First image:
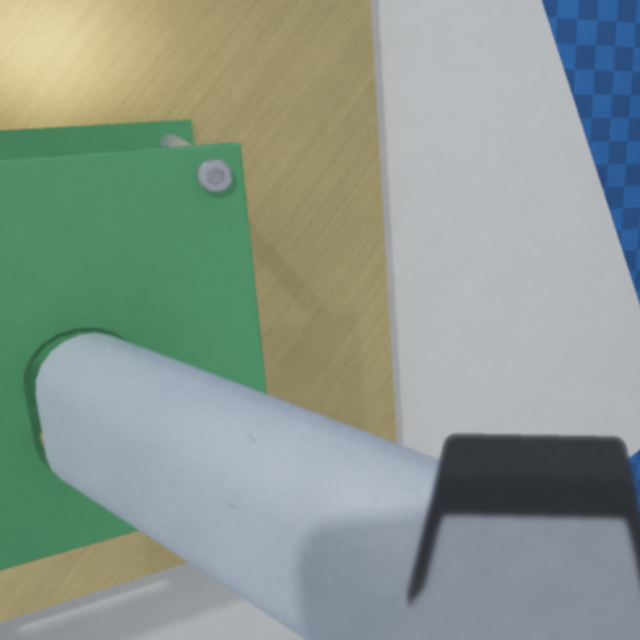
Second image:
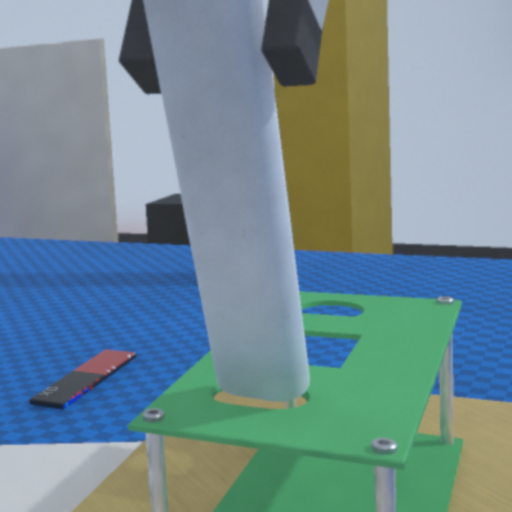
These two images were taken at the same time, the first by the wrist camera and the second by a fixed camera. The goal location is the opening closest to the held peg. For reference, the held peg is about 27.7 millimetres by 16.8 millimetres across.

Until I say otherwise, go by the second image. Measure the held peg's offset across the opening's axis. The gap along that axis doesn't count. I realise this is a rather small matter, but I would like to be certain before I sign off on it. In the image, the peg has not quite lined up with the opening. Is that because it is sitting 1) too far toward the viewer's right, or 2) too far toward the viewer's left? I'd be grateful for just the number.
1
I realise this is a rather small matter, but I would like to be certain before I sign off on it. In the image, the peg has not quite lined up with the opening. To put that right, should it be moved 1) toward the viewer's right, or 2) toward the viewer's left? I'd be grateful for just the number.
2
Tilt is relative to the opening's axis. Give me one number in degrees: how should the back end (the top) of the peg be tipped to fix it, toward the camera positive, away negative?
-21°
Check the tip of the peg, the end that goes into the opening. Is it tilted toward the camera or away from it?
Away from it
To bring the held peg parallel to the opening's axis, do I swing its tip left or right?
left
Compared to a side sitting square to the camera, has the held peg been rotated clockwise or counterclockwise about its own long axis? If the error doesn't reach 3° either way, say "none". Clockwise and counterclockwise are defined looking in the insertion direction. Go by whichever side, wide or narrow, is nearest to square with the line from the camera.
clockwise
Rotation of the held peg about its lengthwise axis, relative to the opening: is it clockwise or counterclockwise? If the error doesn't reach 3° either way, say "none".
none
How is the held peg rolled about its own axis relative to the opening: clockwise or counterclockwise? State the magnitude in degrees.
clockwise, 1°
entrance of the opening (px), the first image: [89, 405]
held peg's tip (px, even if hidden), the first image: [89, 407]
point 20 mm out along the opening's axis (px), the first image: [96, 452]
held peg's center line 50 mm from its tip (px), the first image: [255, 492]
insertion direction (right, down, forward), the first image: [-0.51, -0.22, 0.83]
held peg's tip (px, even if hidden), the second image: [262, 381]
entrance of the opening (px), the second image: [259, 394]
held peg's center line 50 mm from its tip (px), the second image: [240, 240]
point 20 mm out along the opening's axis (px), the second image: [256, 329]
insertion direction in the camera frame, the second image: [0.07, 0.99, 0.15]
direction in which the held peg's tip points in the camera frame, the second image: [0.21, 0.85, 0.48]
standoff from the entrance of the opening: 4 mm
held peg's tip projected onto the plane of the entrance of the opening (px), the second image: [263, 394]
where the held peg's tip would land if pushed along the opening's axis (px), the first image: [88, 399]
